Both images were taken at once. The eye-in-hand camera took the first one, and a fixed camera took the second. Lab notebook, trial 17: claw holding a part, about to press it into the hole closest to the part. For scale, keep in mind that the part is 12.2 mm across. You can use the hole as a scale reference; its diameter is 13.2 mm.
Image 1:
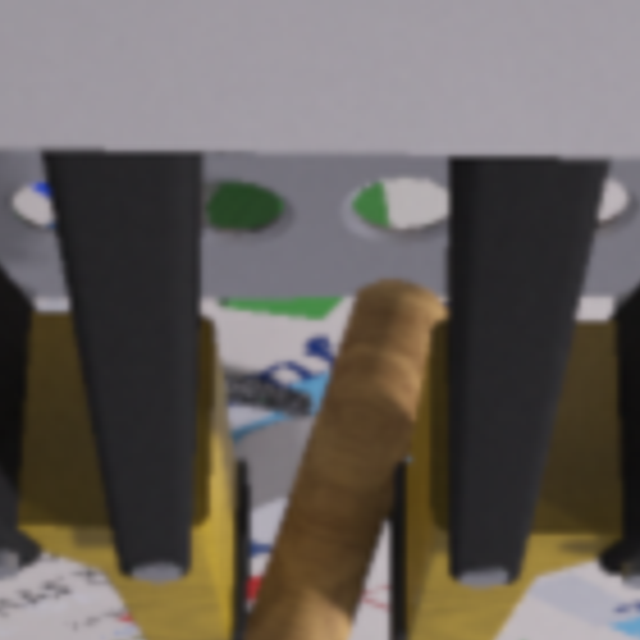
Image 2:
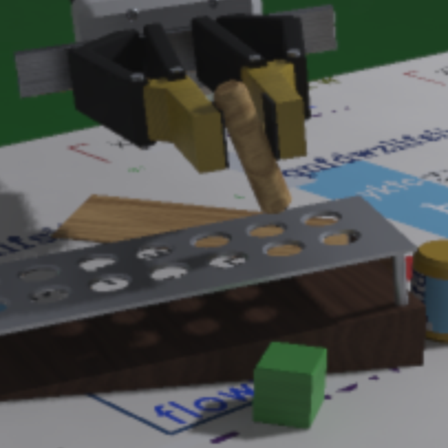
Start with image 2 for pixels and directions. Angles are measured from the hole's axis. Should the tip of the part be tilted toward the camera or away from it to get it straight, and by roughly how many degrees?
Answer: Toward the camera, 13°
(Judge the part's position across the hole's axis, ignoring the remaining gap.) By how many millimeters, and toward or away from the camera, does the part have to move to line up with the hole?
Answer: 5 mm toward the camera.
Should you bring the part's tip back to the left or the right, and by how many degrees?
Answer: The left, 15°
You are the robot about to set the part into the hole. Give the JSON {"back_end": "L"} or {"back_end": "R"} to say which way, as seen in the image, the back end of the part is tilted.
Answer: {"back_end": "L"}
